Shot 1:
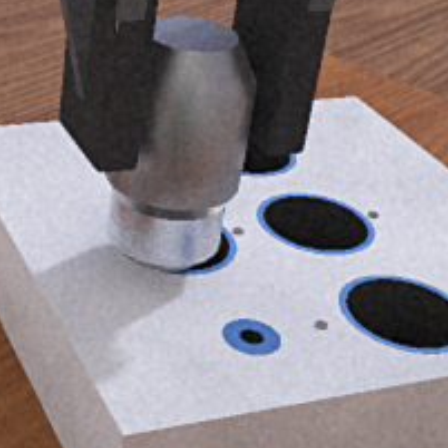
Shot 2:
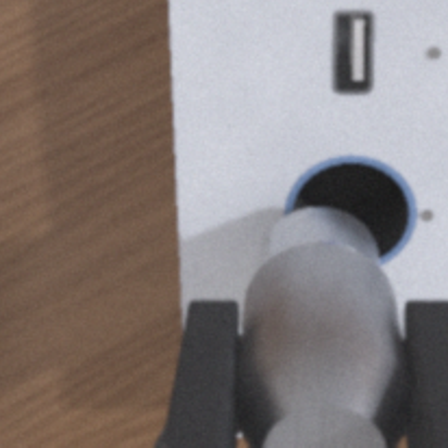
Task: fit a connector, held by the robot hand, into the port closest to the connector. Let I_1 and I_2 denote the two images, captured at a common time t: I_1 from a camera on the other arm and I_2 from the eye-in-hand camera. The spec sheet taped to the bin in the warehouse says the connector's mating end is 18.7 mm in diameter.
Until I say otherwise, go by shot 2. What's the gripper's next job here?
Move the connector 6 mm right and 5 mm closer to the camera. Then slide it straight in.
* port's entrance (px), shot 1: (175, 240)
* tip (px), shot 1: (160, 249)
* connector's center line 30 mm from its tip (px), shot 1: (184, 85)
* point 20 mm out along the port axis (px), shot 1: (190, 137)
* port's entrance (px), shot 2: (350, 214)
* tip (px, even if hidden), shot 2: (318, 249)
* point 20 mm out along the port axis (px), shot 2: (358, 298)
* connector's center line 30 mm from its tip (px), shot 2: (322, 397)
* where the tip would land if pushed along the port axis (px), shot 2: (317, 241)
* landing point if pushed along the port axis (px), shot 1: (159, 259)
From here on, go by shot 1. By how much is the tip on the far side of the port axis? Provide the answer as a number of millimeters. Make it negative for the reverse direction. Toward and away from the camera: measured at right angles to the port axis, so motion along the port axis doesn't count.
-7
